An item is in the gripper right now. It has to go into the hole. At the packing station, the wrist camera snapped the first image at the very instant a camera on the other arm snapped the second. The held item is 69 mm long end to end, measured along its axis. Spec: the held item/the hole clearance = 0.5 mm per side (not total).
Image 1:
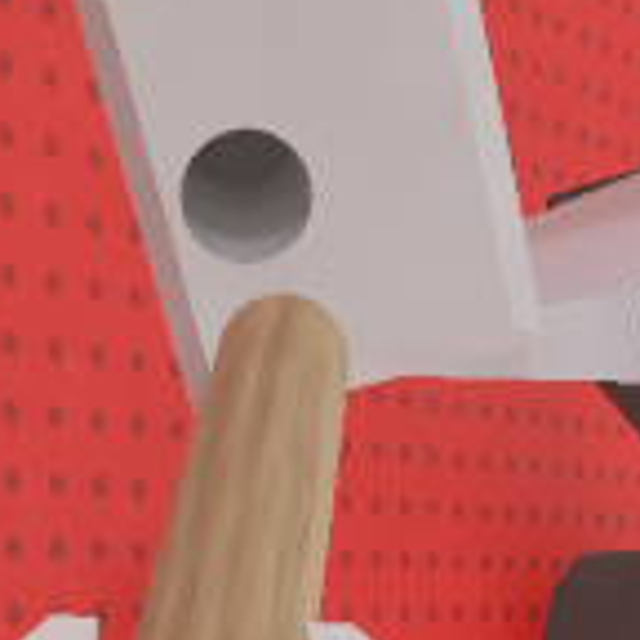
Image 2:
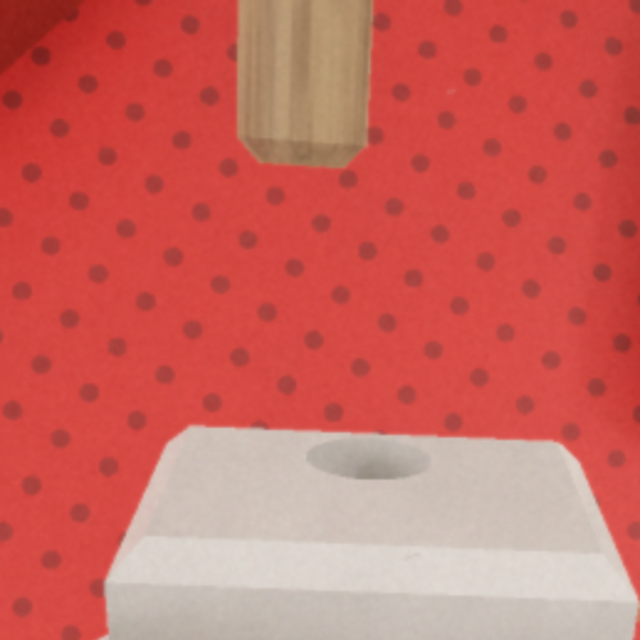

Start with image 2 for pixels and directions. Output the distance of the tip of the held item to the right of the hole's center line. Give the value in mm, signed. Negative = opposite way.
-6

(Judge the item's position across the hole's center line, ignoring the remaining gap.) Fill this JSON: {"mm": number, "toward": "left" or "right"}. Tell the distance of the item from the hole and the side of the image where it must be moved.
{"mm": 6, "toward": "right"}

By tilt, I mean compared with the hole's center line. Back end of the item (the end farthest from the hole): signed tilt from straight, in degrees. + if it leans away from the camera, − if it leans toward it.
6.2°

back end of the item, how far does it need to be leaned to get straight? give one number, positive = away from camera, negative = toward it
-6.2°

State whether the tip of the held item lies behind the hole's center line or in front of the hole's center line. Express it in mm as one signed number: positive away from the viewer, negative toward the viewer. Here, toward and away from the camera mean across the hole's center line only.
-1
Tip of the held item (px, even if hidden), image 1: (284, 351)
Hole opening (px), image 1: (246, 197)
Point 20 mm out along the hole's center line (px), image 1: (254, 270)
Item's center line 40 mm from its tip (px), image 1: (235, 592)
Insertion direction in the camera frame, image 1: [-0.05, -0.50, 0.86]
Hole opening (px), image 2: (368, 458)
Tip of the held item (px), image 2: (301, 165)
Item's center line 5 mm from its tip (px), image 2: (303, 85)
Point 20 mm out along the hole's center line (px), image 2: (378, 188)
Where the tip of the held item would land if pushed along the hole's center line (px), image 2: (299, 457)
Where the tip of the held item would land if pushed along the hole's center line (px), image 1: (272, 265)

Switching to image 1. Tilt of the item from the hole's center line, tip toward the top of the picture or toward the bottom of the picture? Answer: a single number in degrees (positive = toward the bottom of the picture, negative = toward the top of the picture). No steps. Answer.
-0.6

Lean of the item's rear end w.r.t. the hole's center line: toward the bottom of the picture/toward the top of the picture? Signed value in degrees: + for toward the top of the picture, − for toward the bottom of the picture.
-0.6

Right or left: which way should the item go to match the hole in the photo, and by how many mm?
Left, 2 mm

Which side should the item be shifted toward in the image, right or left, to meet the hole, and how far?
Left, 2 mm
